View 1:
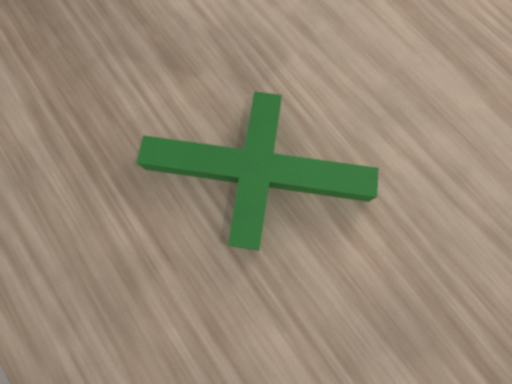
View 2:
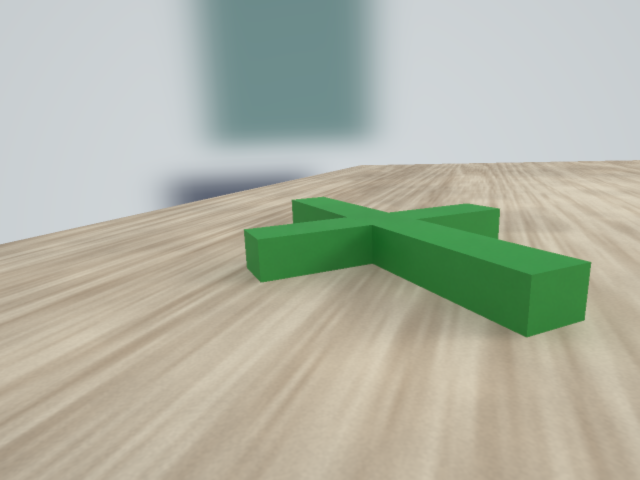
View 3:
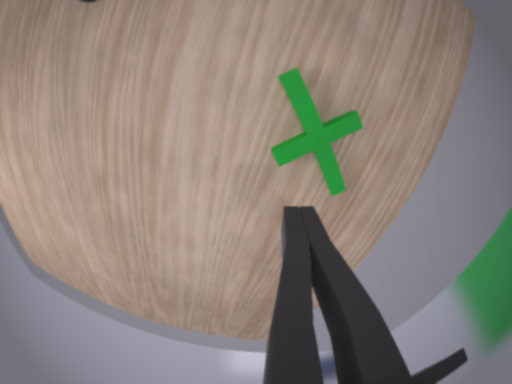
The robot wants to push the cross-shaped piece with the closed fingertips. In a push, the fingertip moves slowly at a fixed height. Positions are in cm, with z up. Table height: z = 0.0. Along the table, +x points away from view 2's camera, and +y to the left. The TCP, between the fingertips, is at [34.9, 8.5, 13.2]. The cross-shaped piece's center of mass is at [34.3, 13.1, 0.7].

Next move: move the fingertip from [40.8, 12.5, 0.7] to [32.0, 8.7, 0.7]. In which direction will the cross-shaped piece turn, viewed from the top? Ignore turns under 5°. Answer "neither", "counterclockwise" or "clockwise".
clockwise
